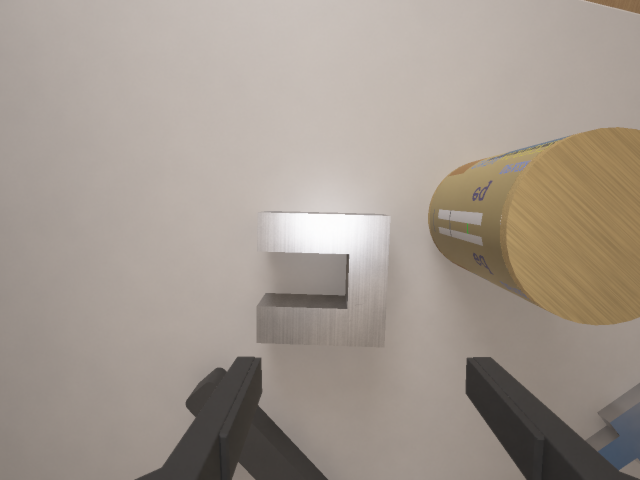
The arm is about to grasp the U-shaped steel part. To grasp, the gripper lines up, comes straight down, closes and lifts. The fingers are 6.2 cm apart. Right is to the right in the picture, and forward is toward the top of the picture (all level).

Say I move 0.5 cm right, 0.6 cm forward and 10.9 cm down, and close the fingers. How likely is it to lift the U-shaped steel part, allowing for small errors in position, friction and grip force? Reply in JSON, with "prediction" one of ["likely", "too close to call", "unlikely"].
{"prediction": "too close to call"}

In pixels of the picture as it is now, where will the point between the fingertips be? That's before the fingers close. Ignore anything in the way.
(354, 280)
